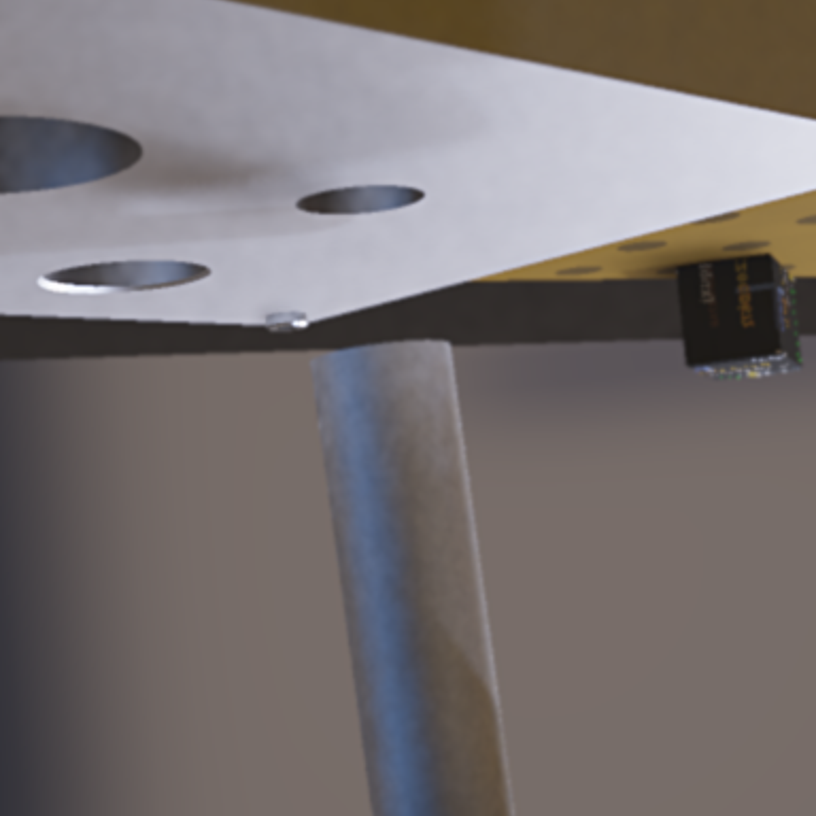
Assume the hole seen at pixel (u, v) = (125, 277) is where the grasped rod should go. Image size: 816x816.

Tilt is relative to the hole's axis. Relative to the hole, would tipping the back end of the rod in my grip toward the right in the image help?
No

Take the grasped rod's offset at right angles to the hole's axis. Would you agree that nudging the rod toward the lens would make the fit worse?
Yes

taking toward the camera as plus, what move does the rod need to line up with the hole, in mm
-19.0 mm

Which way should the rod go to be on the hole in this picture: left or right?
left
